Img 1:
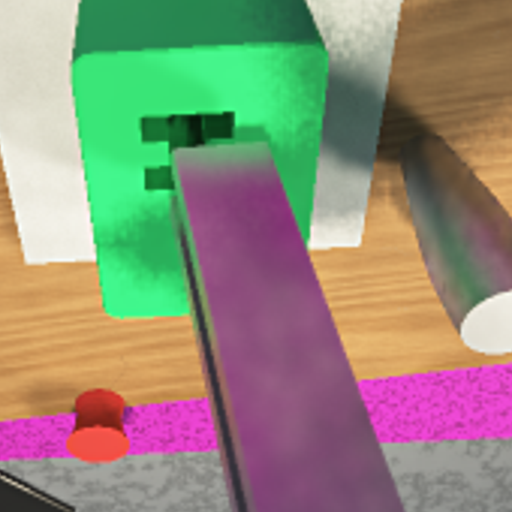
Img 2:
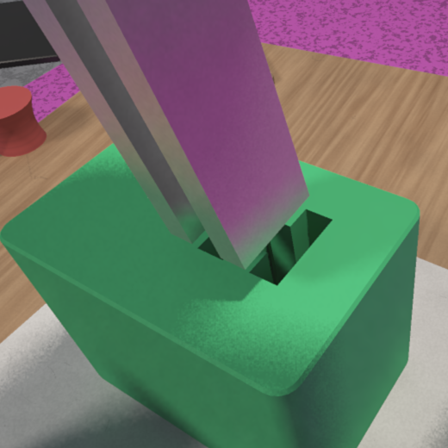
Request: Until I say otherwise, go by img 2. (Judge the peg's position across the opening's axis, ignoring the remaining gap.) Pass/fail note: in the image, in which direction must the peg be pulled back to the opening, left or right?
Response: Right
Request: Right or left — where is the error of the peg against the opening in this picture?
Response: Left
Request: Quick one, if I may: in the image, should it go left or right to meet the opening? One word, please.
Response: right
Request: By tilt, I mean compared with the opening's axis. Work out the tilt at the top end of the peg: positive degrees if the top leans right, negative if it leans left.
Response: -8°
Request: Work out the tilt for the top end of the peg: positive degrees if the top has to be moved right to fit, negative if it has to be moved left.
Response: +8°
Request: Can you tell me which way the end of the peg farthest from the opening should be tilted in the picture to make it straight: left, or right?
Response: Right
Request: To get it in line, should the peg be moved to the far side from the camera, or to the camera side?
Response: To the far side from the camera, 4.1 mm.
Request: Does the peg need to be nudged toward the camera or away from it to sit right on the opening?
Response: Away from it
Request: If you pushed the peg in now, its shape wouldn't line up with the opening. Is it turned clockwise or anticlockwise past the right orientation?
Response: It's turned clockwise past it.
